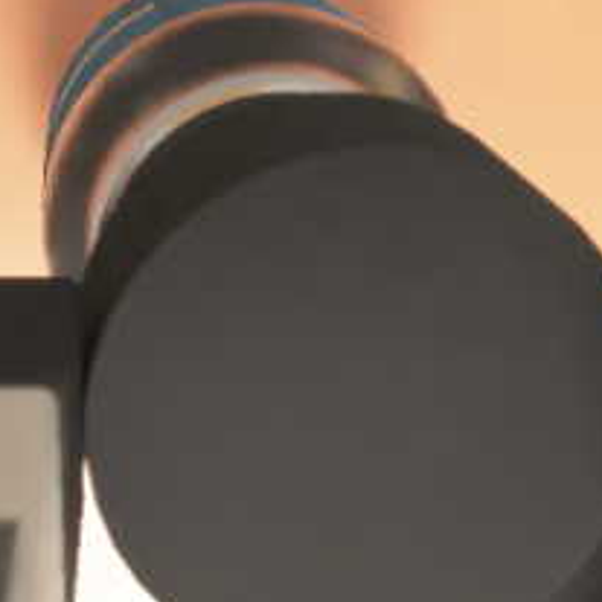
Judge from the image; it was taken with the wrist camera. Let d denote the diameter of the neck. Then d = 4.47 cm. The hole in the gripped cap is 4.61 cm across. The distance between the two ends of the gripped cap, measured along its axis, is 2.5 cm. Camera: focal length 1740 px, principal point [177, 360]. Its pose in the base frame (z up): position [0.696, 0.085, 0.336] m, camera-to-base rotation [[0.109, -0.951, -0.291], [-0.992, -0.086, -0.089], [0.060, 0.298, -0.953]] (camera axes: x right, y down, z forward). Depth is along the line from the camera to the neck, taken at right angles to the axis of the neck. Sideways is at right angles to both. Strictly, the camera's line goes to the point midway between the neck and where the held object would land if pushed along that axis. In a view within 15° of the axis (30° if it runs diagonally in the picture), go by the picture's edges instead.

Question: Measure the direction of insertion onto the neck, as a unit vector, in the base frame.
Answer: [0.00, 0.00, -1.00]
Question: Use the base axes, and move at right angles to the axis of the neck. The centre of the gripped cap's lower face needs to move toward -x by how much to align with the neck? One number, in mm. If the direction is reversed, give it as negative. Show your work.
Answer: Move to the right ≈ -0.9 mm, along [0.53, -0.85, 0.00]
Move away from the viewer ≈ 0.7 mm, along [-0.85, -0.53, 0.00]
x: -0.9 × 0.53 + 0.7 × -0.85 = -1.1 mm
Final answer: 1.1
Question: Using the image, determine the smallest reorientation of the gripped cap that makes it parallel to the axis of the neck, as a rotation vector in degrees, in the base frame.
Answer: [-2, 2, 0]
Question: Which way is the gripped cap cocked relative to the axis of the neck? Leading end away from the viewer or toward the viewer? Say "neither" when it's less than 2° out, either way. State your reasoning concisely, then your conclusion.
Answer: If it were straight, the gripped cap would be seen about 18° from end-on
It's seen about 21° from end-on
Its tail end leans 21 - 18 = 3° away from the viewer, so its leading end points toward the viewer
Final answer: toward
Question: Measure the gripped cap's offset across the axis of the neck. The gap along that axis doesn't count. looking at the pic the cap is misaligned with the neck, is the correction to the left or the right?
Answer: to the left
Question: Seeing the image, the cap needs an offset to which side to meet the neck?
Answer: The left
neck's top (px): [280, 271]
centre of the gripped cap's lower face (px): [321, 336]
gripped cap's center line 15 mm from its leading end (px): [348, 388]
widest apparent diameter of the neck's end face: 360 px
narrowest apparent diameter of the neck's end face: 343 px
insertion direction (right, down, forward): [-0.06, -0.30, 0.95]
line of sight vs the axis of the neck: 16°
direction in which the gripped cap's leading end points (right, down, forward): [-0.09, -0.34, 0.94]
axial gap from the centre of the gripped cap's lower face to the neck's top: 30.8 mm
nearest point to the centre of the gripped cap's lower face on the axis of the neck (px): [315, 346]
